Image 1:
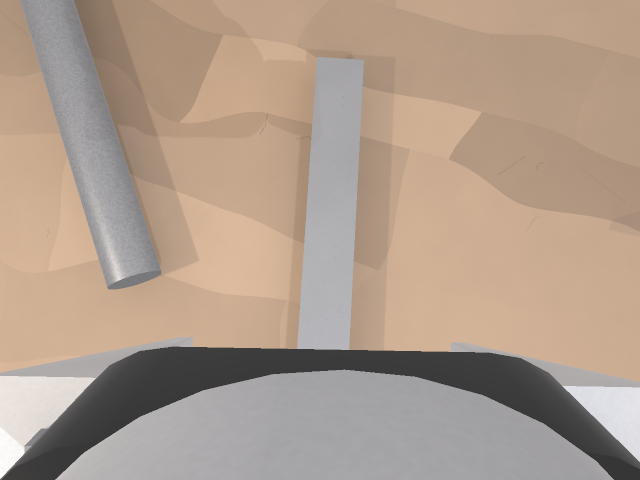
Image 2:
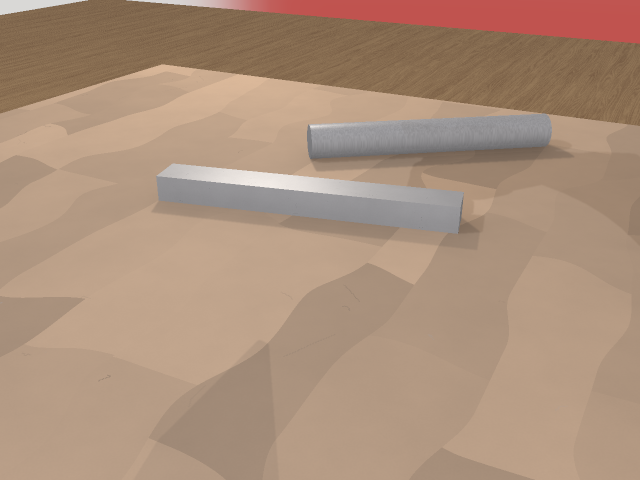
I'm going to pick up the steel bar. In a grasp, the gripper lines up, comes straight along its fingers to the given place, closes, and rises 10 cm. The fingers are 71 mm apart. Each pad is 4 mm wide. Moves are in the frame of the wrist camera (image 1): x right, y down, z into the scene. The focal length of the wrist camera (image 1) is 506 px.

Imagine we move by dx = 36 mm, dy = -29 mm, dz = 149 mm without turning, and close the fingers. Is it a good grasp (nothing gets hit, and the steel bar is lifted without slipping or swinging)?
No.
